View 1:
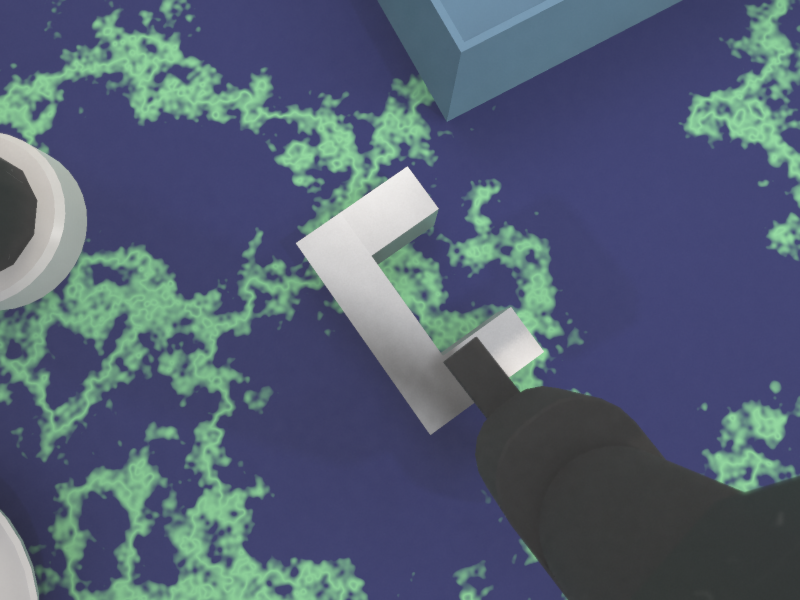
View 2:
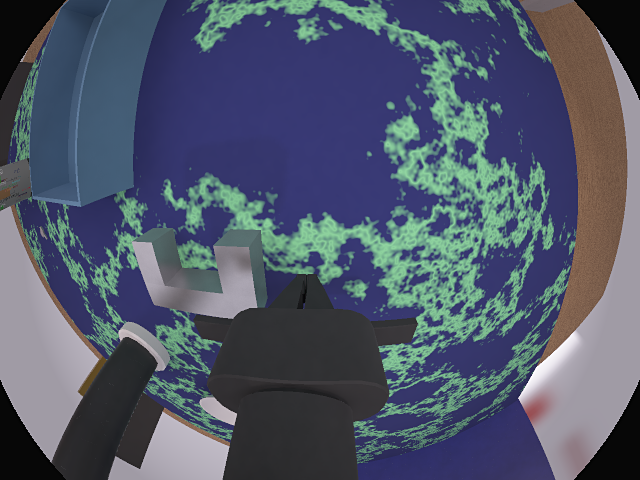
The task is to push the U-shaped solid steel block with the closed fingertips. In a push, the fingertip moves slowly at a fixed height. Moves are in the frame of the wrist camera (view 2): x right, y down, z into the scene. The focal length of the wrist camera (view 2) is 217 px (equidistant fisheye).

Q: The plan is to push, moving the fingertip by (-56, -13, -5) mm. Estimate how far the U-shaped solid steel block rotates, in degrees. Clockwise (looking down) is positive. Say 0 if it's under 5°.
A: -9

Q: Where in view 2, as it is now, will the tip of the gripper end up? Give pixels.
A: (233, 261)

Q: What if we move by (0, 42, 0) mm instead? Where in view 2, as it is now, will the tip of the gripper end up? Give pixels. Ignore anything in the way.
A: (307, 330)

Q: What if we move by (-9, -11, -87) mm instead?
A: (266, 291)
